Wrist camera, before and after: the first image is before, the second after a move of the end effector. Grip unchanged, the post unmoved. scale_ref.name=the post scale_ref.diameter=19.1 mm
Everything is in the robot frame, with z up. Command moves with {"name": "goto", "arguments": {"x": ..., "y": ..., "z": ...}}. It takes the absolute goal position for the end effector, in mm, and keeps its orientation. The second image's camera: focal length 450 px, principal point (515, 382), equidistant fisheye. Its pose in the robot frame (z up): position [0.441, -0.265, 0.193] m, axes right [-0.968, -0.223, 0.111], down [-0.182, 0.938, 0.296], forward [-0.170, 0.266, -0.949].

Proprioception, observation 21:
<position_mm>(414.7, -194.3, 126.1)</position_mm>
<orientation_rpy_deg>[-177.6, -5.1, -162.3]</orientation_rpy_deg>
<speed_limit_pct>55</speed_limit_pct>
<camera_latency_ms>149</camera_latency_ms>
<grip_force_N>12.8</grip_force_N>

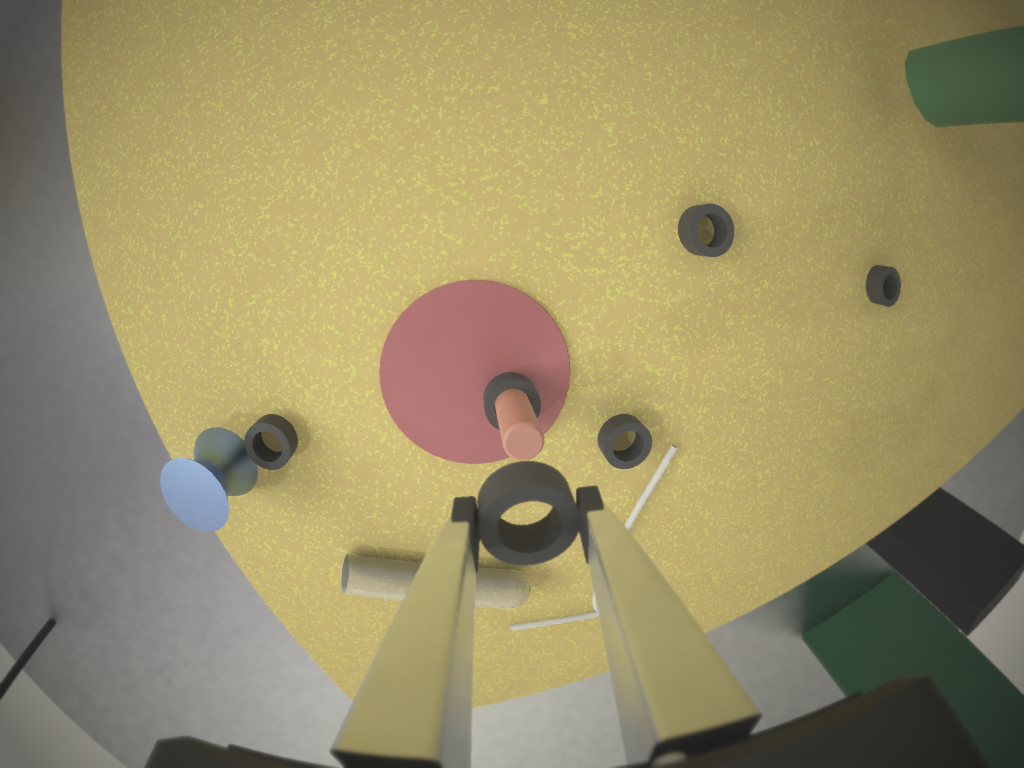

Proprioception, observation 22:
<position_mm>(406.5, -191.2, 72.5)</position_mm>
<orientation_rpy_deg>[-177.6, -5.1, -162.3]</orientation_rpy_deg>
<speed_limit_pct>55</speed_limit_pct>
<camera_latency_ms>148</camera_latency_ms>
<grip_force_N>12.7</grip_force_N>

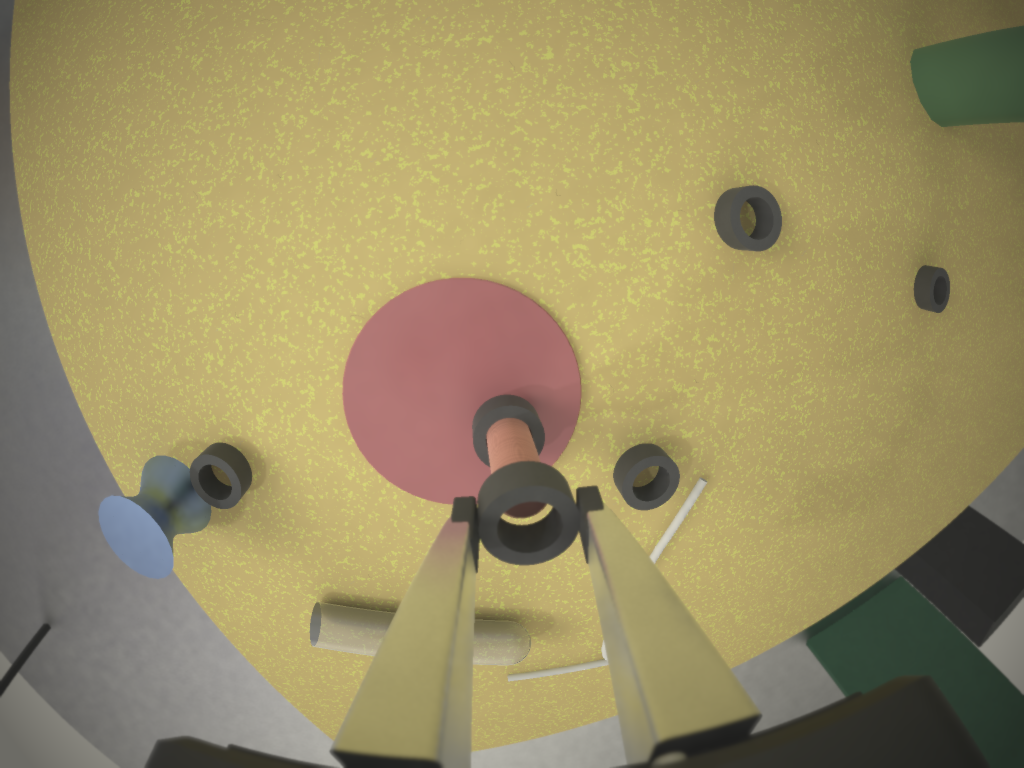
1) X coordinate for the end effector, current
406.5 mm

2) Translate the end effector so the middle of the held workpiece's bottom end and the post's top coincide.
{"name": "goto", "arguments": {"x": 406.6, "y": -191.2, "z": 70.4}}
